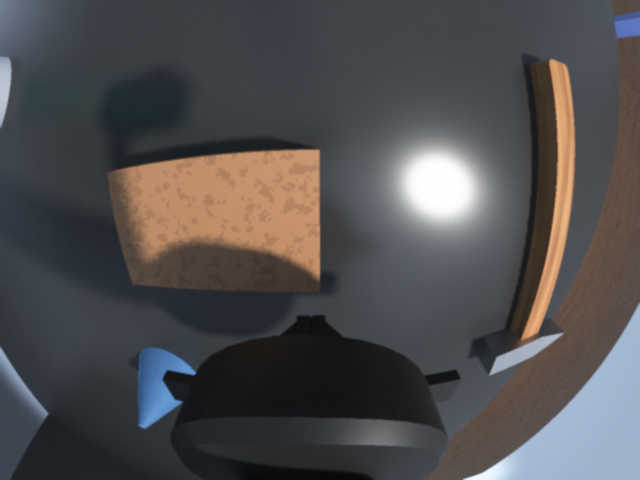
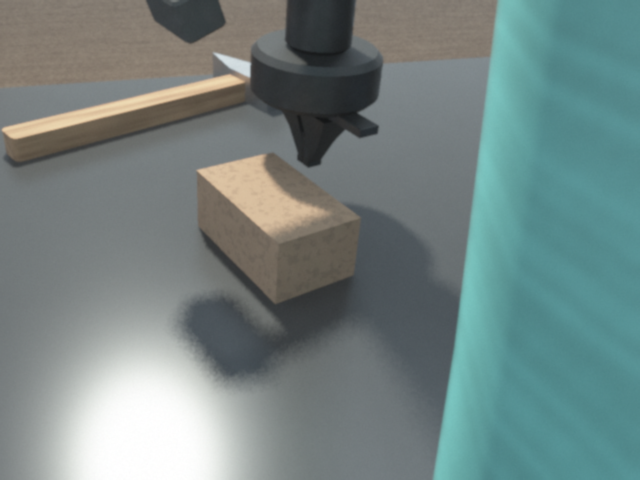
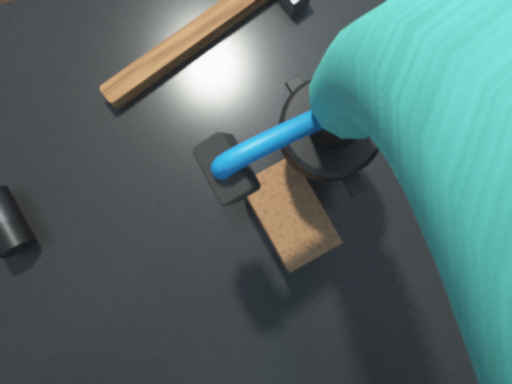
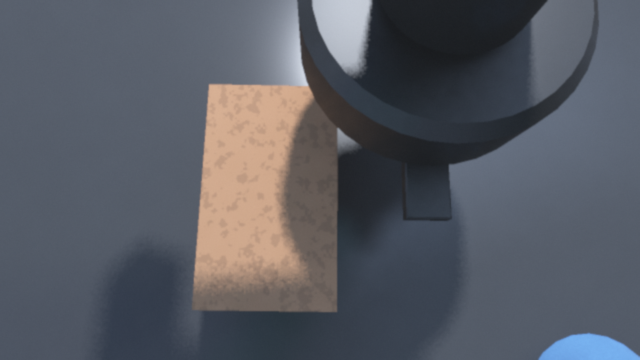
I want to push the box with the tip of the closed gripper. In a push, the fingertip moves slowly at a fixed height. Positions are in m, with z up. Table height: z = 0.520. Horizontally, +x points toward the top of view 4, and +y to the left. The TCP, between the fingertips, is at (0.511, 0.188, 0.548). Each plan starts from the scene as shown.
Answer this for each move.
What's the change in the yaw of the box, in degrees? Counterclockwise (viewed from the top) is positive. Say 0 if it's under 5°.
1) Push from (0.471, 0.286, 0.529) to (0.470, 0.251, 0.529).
0
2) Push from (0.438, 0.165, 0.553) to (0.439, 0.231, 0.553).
-18
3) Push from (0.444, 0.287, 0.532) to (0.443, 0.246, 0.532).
15
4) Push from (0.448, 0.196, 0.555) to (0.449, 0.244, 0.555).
-27
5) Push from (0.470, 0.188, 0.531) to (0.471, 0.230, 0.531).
0
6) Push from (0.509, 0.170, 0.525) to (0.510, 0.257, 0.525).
45
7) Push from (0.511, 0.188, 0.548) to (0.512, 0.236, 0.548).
23
